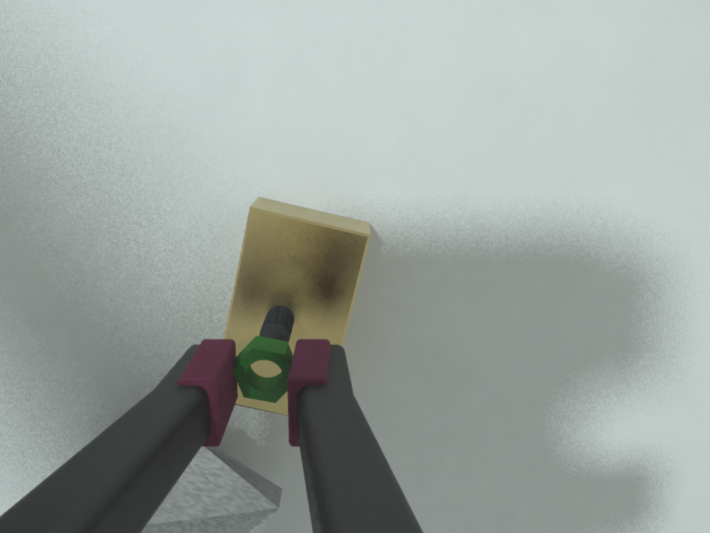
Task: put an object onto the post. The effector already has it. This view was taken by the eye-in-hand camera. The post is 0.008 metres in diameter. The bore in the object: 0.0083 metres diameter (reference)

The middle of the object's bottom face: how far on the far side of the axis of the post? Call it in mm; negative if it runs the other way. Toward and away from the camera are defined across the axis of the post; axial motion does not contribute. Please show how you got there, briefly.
Leading end at (267, 361), post at (274, 337)
Gap along the axis ≈ 14.6 mm
Pushed straight on, it lands at (273, 340)
Its miss has a component of 2.8 px farther from the camera
Scale that way ≈ 3.67 px/mm
Offset = 2.8 / 3.67 = 0.8 mm
Answer: 0.8

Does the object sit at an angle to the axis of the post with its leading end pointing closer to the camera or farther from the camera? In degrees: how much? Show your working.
If it were straight, the object would be seen about 23° from end-on
It's seen about 29° from end-on
Its rear end leans 29 - 23 = 6° farther from the camera, so its leading end points closer to the camera
Answer: 6° closer
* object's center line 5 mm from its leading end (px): (265, 372)
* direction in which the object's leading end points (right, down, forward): [-0.02, -0.36, 0.93]
